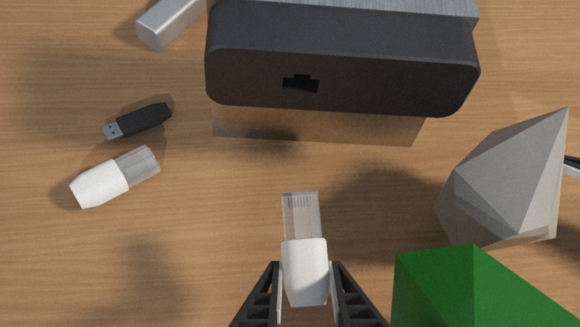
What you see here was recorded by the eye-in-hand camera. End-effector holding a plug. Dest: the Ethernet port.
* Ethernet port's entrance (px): [300, 85]
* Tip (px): [299, 193]
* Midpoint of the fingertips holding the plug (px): [305, 266]
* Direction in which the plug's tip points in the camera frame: [-0.08, -0.97, 0.21]
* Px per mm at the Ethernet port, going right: 2.9
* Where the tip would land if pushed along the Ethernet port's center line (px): [298, 101]
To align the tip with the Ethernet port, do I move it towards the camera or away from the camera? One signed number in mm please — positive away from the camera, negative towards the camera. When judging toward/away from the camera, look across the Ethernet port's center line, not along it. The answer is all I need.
-8.5
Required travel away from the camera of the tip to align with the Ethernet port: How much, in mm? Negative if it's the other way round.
-8.5
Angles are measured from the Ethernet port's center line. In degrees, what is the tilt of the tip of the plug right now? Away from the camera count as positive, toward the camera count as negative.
-18.5°
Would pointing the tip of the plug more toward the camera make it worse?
Yes
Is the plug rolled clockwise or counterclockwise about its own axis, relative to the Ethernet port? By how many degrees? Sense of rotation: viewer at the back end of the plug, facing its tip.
Counterclockwise, 5.9°
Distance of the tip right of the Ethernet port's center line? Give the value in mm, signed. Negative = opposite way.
-0.8
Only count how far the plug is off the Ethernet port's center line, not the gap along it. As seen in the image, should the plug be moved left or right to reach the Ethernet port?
Right
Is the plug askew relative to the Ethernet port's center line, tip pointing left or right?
Left
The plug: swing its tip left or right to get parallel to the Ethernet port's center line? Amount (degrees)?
Right, 4.1°
